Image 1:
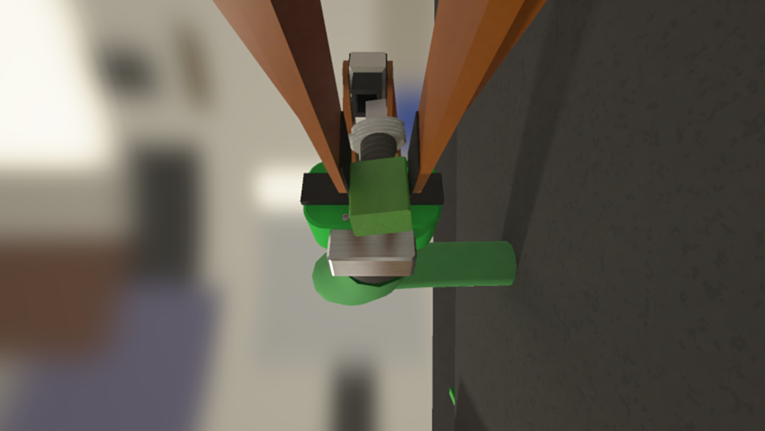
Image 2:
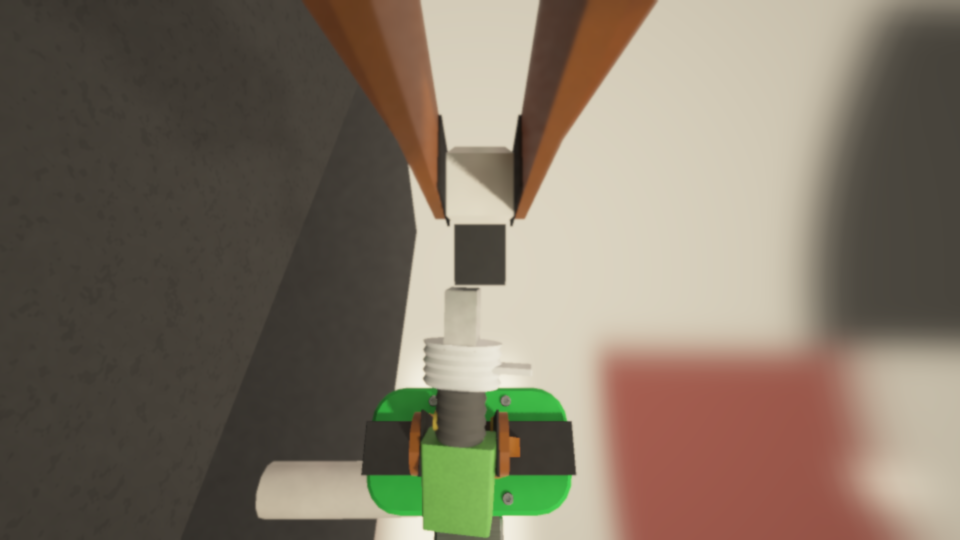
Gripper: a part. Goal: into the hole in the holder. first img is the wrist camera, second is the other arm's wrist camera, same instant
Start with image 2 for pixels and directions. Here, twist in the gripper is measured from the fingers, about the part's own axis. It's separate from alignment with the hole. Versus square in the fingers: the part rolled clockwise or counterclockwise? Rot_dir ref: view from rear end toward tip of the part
counterclockwise

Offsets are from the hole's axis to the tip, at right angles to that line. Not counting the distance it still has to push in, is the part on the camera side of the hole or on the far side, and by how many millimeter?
On the camera side, 1.1 mm.

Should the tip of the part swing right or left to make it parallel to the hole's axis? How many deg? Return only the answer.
left, 1.4°

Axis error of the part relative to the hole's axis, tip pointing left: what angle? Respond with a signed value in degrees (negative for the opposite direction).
-1.4

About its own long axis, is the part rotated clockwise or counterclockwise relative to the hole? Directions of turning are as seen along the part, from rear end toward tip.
counterclockwise

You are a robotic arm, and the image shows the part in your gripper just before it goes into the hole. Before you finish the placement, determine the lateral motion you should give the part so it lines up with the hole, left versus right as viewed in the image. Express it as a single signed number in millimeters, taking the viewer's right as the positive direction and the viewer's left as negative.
+3.9 mm
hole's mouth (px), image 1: (367, 103)
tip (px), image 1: (377, 108)
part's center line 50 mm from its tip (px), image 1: (380, 204)
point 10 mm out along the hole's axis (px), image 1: (366, 118)
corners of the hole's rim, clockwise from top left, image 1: (356, 94), (377, 94), (377, 112), (357, 112)
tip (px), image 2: (463, 288)
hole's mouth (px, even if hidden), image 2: (480, 282)
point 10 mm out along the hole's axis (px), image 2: (480, 324)
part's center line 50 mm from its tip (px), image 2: (458, 493)
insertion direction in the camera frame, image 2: [0.00, -1.00, -0.07]
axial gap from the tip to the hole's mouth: 1.3 mm
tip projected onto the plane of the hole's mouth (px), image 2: (463, 283)
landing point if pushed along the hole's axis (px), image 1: (377, 106)

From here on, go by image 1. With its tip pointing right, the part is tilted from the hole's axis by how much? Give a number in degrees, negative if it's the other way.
-1.4
